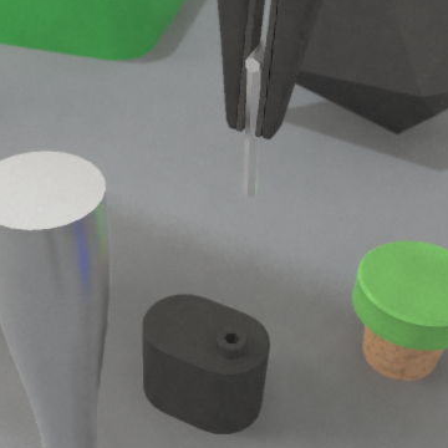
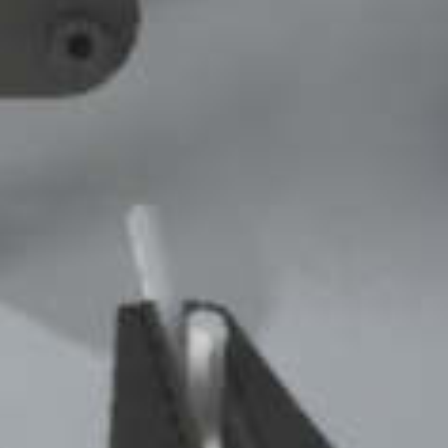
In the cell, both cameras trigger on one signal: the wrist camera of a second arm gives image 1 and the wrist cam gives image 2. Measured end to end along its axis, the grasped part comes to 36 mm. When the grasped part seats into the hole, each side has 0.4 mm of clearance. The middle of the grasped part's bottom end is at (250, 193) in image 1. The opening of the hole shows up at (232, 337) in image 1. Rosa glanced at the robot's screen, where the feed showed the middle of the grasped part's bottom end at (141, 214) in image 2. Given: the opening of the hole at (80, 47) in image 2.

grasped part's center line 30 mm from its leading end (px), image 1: (255, 81)
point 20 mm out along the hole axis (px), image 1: (237, 283)
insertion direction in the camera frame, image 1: [-0.02, 0.74, 0.67]
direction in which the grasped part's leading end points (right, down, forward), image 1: [0.04, 0.67, 0.74]
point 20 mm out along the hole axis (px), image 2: (97, 103)
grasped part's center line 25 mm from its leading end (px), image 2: (181, 371)
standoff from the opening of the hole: 49 mm
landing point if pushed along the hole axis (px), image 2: (89, 50)
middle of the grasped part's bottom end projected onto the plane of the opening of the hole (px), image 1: (235, 340)
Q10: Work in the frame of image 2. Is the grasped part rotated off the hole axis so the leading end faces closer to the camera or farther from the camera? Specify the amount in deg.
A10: closer, 6°
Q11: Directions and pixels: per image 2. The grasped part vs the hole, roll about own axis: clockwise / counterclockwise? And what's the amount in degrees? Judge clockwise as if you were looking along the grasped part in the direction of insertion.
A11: Can't tell exactly from this view: somewhere between 9° clockwise and 24° counterclockwise. A closer look or another angle would help.
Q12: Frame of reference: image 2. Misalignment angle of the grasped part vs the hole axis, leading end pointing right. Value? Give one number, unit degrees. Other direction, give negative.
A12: 2
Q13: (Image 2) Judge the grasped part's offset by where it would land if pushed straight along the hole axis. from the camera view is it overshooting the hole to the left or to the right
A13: to the right
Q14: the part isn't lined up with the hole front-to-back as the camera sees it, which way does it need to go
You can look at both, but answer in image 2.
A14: forward, toward the camera
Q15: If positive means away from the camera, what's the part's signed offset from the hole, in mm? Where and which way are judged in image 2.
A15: +1 mm
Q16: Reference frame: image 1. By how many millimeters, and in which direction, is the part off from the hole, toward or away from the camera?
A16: 1 mm toward the camera
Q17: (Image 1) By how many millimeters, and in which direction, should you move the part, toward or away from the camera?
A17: 1 mm away from the camera
